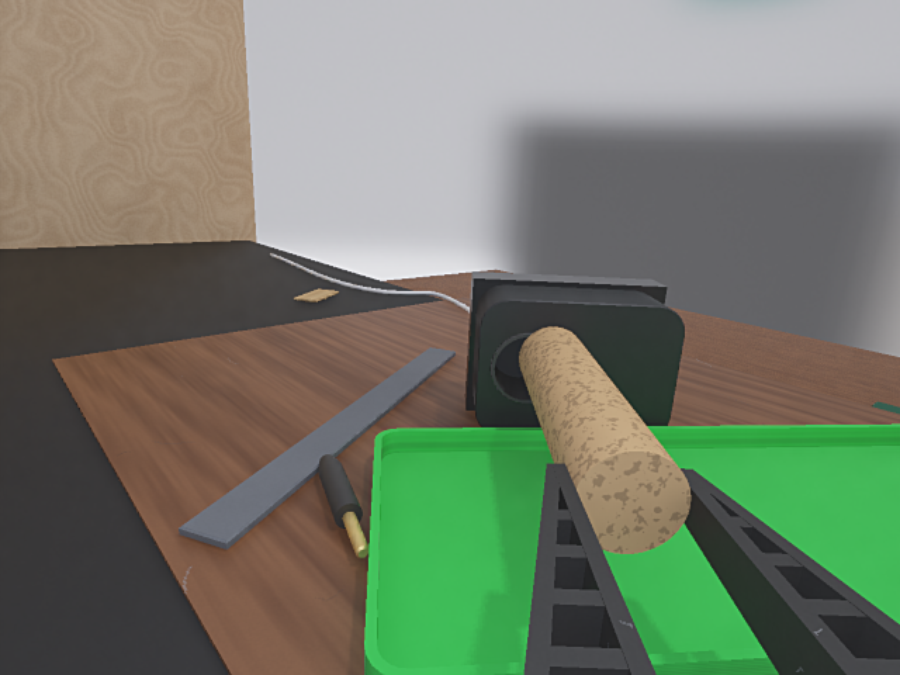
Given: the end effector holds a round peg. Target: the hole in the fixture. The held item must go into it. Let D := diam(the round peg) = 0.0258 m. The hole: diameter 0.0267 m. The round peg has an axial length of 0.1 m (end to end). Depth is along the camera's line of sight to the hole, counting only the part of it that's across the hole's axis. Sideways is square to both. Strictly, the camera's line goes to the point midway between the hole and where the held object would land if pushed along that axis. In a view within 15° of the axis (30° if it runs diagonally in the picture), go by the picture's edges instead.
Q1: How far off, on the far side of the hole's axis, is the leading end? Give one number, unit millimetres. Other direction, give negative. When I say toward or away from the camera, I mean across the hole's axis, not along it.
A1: -0.3
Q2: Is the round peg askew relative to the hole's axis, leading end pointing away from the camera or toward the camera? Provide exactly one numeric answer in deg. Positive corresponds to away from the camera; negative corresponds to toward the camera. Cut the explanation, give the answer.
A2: 0
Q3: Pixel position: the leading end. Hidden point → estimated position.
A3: (551, 358)
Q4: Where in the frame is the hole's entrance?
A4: (528, 369)
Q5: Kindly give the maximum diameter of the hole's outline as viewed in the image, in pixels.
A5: 67
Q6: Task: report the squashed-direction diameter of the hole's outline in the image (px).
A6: 62
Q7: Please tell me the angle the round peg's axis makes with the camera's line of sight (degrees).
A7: 21
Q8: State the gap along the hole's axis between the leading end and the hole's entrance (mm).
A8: 0.1
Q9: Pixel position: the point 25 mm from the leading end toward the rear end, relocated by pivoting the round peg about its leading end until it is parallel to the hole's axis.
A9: (564, 381)
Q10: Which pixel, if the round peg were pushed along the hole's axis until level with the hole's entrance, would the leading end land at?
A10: (551, 358)
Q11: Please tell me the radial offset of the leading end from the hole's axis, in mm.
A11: 10.2
